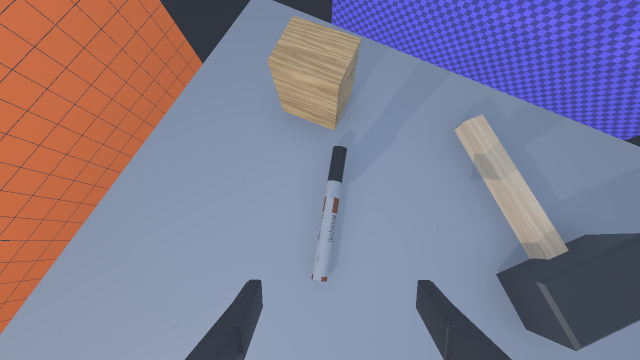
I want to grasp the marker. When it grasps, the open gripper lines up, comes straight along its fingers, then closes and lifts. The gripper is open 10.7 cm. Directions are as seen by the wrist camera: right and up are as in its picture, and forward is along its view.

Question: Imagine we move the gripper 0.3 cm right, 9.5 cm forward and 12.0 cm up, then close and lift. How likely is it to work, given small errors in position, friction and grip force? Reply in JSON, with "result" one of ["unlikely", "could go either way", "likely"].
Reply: {"result": "could go either way"}
